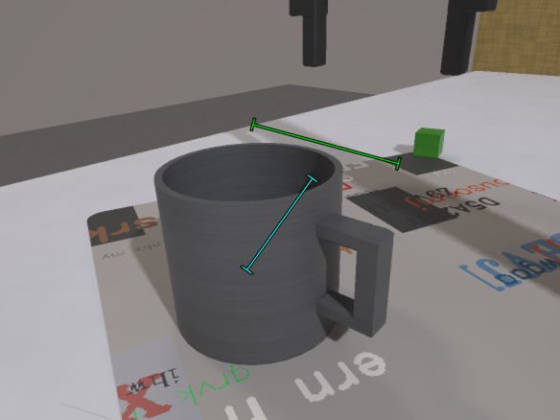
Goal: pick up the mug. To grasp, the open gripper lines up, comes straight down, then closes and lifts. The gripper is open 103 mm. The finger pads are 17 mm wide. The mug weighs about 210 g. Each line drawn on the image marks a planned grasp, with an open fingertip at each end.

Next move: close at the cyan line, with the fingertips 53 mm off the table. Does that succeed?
Yes.
